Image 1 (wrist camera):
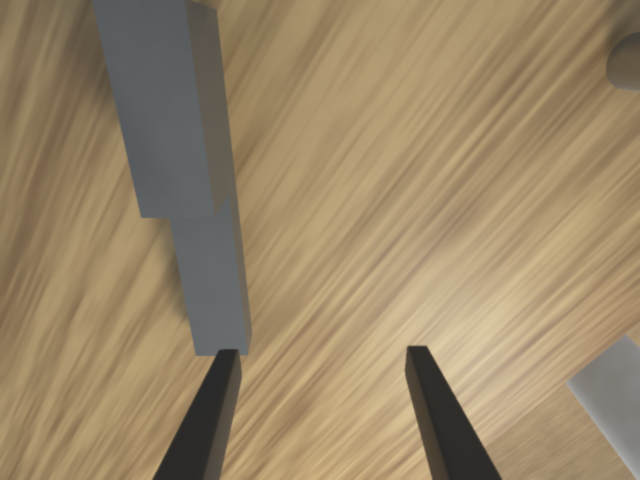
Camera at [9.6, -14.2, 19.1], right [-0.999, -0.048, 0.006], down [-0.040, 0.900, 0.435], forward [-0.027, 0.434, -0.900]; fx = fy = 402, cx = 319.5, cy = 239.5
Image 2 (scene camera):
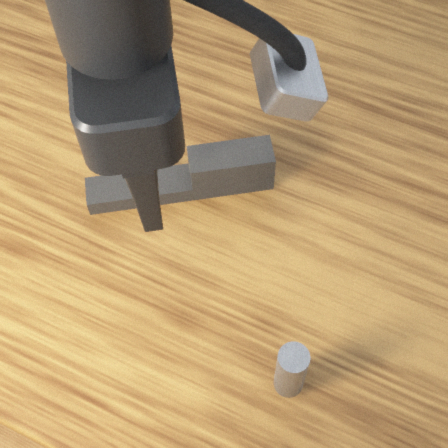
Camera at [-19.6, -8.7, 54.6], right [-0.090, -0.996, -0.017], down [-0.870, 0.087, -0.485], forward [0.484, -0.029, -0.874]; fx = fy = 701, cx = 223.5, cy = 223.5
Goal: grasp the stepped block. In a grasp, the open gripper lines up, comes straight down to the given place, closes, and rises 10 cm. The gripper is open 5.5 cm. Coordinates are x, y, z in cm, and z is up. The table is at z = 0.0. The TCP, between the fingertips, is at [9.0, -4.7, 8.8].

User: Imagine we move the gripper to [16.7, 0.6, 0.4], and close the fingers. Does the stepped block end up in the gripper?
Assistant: No.
